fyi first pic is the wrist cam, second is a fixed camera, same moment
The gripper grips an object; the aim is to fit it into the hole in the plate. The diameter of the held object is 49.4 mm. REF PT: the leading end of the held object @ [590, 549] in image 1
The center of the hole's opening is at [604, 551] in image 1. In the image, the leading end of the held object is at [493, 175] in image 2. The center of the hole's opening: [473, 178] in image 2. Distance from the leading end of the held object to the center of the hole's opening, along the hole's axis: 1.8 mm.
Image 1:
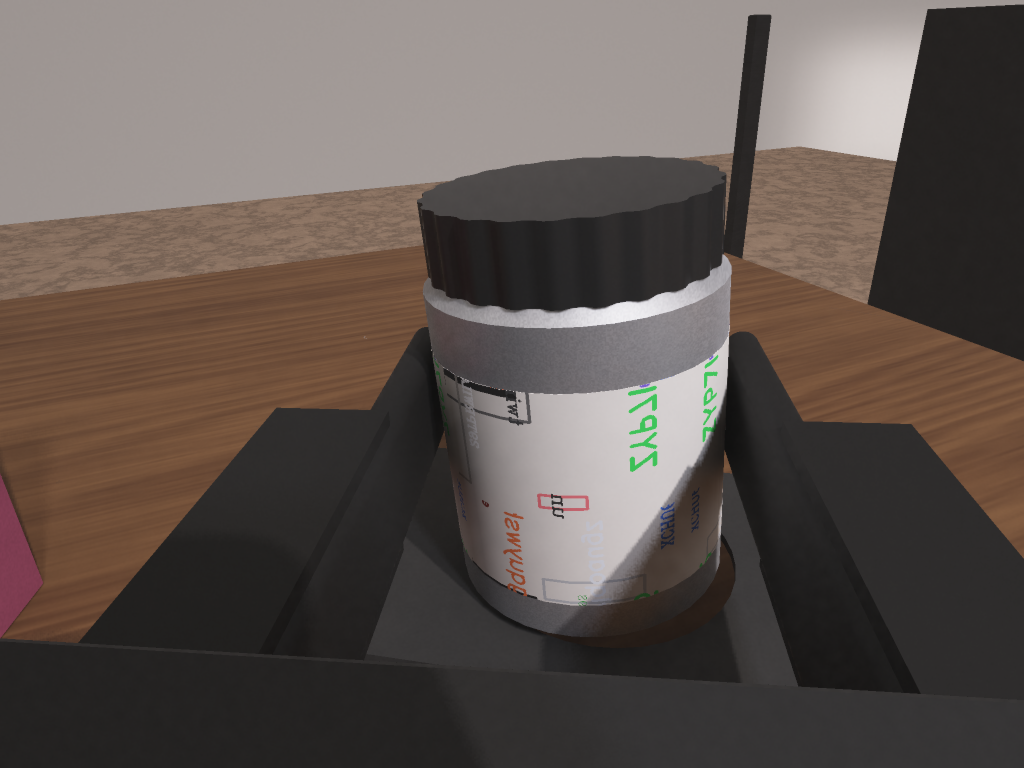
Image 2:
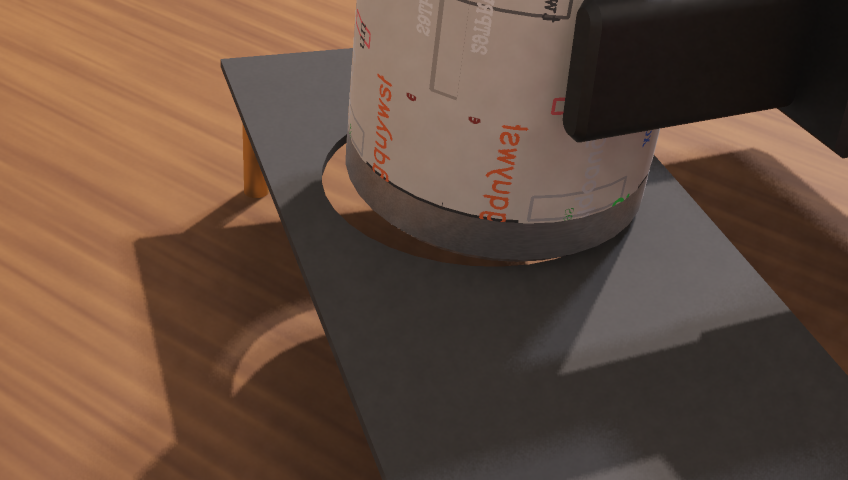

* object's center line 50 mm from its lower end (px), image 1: [576, 313]
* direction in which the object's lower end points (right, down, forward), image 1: [0.10, 0.89, 0.44]
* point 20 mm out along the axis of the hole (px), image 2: [483, 71]
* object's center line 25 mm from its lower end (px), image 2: [514, 43]
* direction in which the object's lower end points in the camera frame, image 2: [-0.10, 0.79, 0.61]
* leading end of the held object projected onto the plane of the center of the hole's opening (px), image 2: [492, 184]
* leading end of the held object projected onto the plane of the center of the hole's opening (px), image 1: [590, 557]
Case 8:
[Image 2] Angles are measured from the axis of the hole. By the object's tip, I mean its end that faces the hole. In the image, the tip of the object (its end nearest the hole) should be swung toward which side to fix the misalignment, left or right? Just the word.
right
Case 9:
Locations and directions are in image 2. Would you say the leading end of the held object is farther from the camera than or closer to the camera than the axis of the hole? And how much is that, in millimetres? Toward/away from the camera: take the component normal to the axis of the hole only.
closer, 2 mm
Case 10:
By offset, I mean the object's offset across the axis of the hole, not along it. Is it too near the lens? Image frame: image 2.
Yes
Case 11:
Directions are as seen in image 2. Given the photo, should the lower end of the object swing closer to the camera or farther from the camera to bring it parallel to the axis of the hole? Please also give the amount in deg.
closer, 3.3°
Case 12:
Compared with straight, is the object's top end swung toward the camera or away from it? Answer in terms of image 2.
The top end is swung toward the camera.
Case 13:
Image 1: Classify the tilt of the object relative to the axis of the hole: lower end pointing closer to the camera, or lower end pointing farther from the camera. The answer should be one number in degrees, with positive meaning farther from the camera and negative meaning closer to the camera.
0.8
